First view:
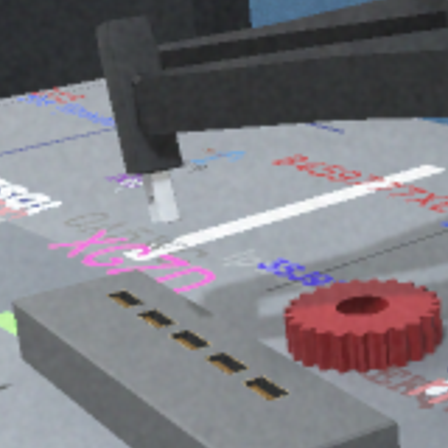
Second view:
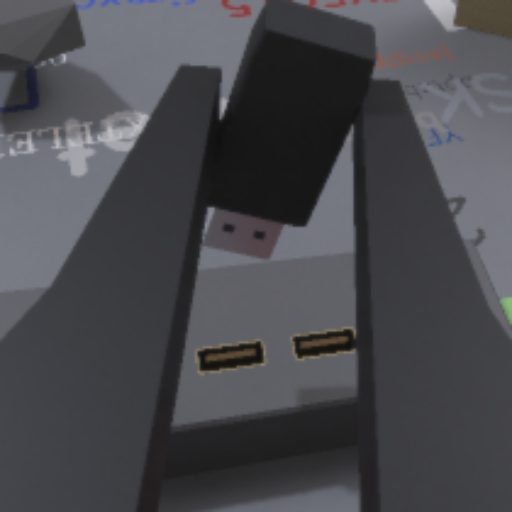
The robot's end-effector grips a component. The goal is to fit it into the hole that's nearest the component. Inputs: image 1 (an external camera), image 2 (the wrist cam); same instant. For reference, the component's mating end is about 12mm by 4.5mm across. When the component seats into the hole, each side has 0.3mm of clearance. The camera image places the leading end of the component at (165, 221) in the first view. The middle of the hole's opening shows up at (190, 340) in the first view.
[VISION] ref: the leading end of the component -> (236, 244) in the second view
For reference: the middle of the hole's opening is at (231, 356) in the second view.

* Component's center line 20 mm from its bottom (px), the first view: (147, 137)
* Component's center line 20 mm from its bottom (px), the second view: (269, 161)
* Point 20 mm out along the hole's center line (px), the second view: (232, 291)
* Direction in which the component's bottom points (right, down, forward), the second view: [-0.35, 0.76, 0.54]
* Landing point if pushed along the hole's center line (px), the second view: (233, 347)
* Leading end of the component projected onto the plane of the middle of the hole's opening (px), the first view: (181, 341)

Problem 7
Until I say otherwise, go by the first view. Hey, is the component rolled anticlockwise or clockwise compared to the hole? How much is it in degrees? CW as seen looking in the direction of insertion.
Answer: 12.2° clockwise

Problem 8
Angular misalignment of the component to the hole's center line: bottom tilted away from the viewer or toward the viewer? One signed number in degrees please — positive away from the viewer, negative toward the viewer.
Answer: -13.3
